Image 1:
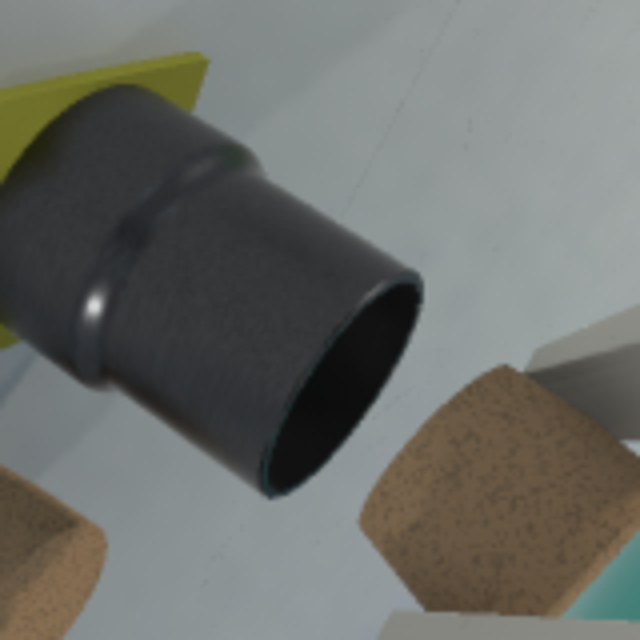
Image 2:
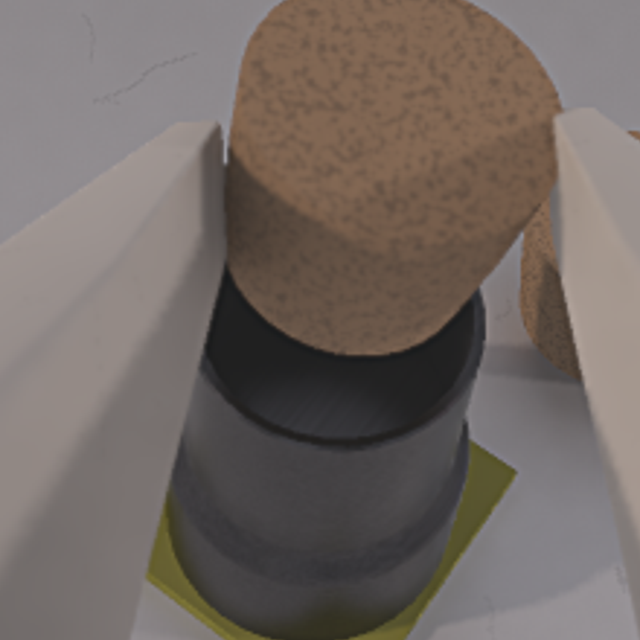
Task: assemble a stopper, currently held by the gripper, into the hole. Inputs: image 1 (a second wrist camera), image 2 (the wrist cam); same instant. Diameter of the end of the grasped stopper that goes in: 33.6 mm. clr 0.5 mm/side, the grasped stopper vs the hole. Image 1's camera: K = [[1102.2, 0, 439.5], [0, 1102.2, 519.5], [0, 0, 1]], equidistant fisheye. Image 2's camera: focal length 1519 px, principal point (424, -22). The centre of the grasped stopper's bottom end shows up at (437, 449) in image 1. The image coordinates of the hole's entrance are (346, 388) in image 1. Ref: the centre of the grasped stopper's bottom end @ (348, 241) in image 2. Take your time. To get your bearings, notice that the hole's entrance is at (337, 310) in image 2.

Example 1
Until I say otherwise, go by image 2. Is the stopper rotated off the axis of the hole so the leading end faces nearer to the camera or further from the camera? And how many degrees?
1 deg nearer
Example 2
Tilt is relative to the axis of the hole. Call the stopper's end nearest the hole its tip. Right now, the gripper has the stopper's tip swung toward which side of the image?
Left
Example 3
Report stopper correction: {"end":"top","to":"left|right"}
{"end":"top","to":"left"}
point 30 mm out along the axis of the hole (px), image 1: (525, 511)
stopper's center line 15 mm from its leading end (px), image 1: (519, 524)
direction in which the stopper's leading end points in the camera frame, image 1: [-0.72, -0.67, 0.18]
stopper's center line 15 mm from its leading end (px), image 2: (379, 165)
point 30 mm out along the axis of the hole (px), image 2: (358, 163)
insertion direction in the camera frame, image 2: [-0.12, 0.70, 0.71]
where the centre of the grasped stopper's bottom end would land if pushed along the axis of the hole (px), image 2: (337, 312)
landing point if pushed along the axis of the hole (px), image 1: (345, 387)
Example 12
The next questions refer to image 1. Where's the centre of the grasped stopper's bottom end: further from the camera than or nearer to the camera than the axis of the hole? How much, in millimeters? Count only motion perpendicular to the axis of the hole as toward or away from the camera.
0.4 mm nearer
